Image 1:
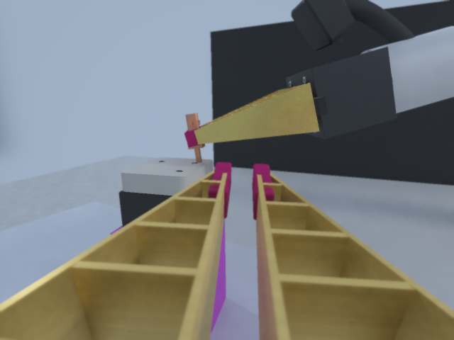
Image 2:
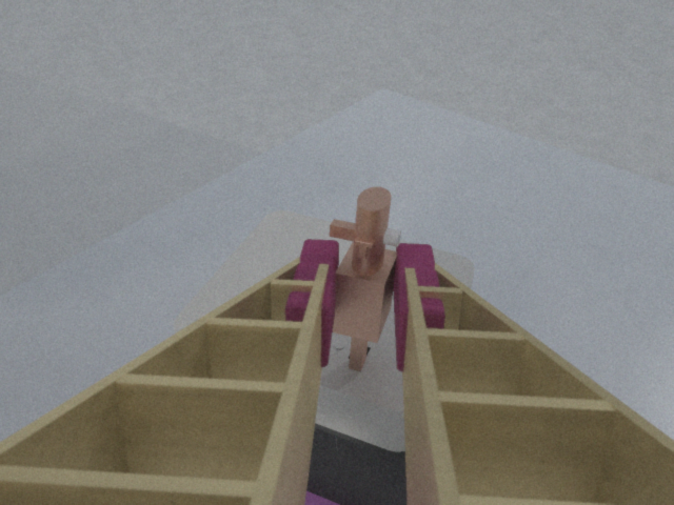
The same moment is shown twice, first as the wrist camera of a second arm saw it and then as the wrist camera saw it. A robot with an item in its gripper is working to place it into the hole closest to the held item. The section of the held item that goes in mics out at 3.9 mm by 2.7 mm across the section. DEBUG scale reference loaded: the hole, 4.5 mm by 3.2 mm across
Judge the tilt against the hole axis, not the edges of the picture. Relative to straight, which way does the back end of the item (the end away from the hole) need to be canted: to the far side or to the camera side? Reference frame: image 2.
Camera side
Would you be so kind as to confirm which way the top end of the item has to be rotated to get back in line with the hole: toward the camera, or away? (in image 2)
Toward
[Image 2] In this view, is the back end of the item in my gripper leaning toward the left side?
No
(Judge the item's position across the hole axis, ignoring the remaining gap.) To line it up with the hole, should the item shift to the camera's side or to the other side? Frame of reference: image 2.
the other side
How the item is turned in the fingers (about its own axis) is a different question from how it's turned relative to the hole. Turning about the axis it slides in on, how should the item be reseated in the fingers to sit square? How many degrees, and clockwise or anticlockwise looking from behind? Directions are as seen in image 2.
13.1 degrees anticlockwise
